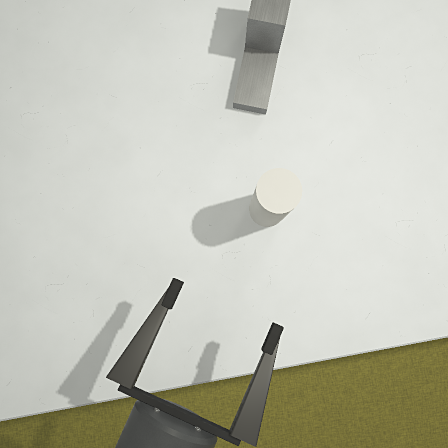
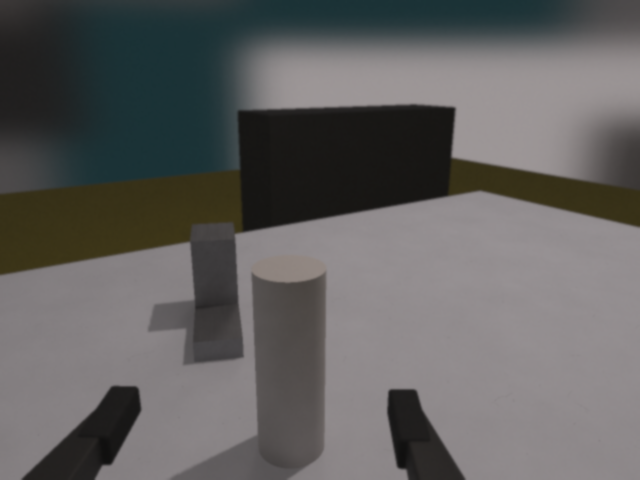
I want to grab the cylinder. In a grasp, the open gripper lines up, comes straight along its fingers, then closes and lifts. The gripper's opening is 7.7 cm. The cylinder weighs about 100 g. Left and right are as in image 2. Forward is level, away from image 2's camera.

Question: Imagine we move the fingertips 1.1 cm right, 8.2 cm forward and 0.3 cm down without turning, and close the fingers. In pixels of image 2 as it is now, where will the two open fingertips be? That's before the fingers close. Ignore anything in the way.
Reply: (223, 297) and (387, 299)

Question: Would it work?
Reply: No.

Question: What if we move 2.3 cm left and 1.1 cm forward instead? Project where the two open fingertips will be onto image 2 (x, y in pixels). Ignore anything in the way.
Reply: (84, 377) and (315, 380)

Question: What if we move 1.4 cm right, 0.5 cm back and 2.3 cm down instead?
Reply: (187, 469) and (430, 472)

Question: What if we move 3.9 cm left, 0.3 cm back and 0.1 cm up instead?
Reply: (10, 401) and (261, 404)

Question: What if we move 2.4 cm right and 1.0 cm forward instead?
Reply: (223, 380) and (455, 383)
